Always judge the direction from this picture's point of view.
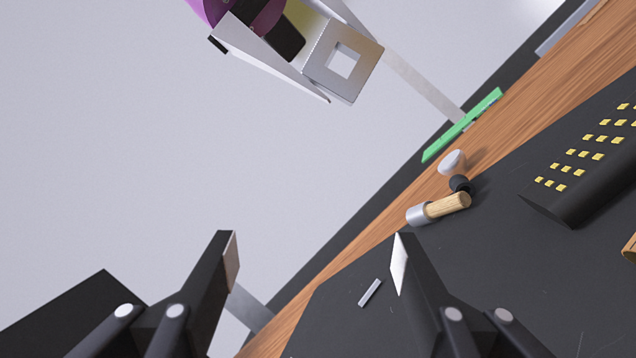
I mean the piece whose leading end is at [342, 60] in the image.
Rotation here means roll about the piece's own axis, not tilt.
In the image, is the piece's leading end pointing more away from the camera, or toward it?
Toward
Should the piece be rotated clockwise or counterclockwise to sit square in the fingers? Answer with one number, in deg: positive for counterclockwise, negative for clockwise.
-12
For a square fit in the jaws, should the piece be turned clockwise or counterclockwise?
Clockwise
